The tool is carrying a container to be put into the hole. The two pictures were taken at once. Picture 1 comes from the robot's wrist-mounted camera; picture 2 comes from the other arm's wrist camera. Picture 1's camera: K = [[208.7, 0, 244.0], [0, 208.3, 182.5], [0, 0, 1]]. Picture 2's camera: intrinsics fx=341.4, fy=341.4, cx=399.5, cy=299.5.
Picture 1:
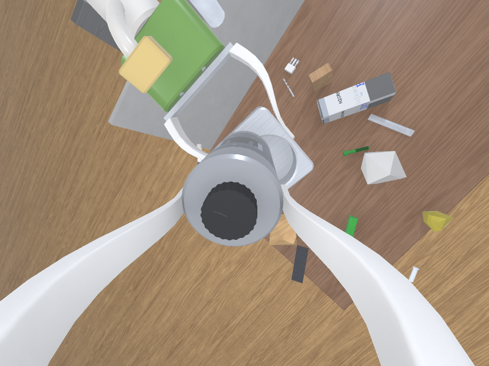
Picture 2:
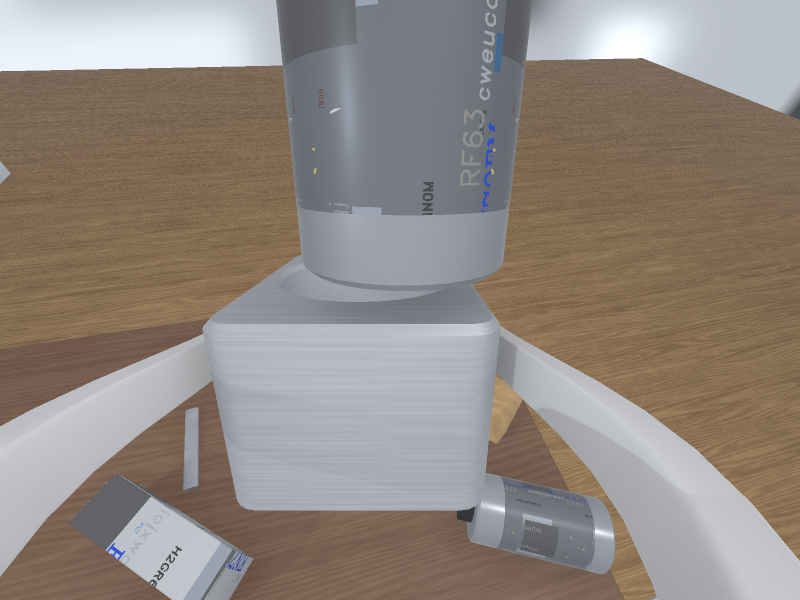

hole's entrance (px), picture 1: (268, 164)
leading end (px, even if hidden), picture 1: (243, 158)
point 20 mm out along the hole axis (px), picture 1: (269, 170)
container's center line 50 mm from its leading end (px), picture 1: (240, 171)
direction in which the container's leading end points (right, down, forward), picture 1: [0.06, -0.35, 0.94]
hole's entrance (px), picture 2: (367, 273)
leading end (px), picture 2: (402, 261)
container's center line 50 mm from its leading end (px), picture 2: (403, 67)
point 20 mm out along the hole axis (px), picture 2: (366, 219)
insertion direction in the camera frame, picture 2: [0.00, 0.95, 0.32]
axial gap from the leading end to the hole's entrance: 10.1 mm
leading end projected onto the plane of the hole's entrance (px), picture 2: (402, 293)
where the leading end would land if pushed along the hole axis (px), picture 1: (244, 155)
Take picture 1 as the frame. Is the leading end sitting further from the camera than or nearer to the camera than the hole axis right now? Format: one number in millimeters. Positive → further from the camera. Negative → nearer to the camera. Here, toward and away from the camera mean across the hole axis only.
-12.6
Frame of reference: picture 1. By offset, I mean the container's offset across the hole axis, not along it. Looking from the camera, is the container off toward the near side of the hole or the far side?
Near side
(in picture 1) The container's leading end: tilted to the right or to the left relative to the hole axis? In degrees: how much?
right, 1.3°
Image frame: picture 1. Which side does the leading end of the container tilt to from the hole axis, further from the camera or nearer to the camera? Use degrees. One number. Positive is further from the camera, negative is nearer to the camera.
1.3
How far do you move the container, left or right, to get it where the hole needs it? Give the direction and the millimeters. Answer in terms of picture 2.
11.7 mm left
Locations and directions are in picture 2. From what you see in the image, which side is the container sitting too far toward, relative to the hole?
The right
